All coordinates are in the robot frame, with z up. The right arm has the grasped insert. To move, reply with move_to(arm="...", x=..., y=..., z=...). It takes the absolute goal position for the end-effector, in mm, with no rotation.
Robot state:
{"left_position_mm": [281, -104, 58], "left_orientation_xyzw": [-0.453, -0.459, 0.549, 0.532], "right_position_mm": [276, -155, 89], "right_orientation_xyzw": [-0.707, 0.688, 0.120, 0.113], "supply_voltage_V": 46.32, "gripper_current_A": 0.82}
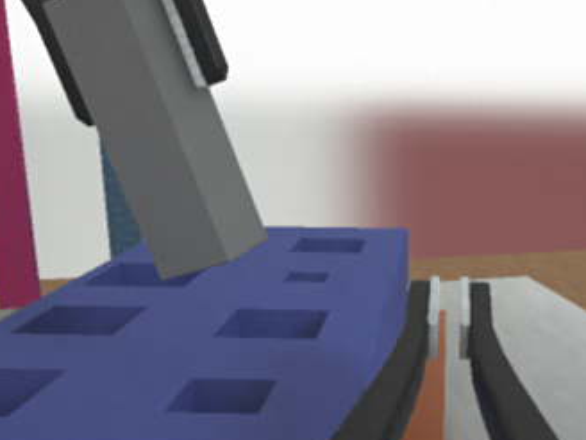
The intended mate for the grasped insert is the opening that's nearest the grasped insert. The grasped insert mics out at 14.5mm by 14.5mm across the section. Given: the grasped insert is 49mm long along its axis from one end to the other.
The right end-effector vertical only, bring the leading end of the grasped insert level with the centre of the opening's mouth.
move_to(arm="right", x=276, y=-155, z=65)
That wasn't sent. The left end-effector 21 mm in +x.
move_to(arm="left", x=302, y=-104, z=58)
